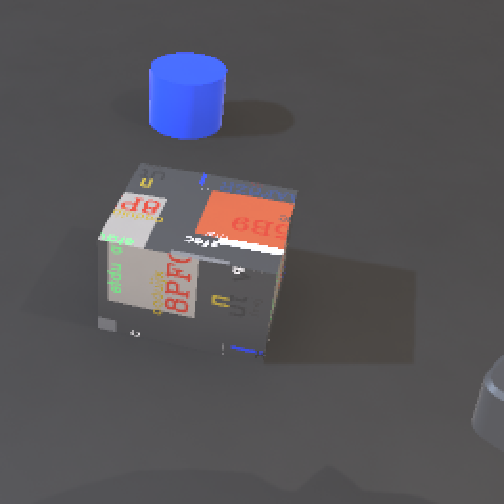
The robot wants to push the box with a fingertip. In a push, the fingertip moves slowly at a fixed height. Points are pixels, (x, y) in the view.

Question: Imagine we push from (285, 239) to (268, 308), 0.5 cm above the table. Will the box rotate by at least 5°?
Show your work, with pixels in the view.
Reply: In the view, it goes mostly down.
The center of mass is at (199, 258). Projected to the push's height, it's at (196, 292).
The push's line passes right of the center of mass.
Pushing down, right of the center of mass, turns it clockwise.
Answer: Yes
